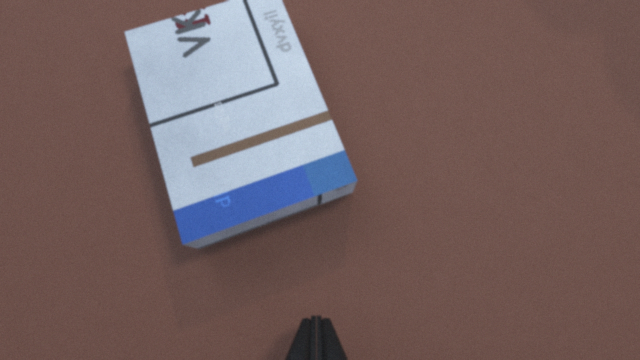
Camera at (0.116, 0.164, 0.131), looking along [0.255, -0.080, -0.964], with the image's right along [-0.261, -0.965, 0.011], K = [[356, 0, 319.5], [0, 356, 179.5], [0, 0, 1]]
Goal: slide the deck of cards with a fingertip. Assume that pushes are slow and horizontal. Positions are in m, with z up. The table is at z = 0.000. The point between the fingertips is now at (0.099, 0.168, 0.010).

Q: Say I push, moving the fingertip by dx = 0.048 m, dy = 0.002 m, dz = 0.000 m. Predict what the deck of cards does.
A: It slides along with almost no turn.
